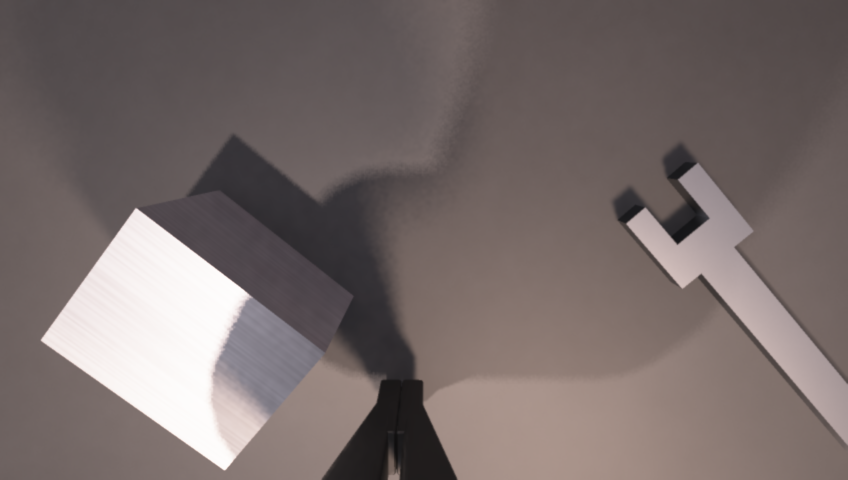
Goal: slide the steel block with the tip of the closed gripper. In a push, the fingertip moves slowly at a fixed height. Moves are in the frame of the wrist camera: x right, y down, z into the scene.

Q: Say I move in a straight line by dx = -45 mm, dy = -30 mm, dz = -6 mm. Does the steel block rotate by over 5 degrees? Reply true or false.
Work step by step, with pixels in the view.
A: The push goes from (402, 397) to (278, 320).
In the view, it goes mostly left.
The center of mass is at (221, 314). Projected to the push's height, it's at (242, 297).
The push's line passes through the center of mass.
Pushing left, through the center of mass, slides it with almost no turn.
Answer: false
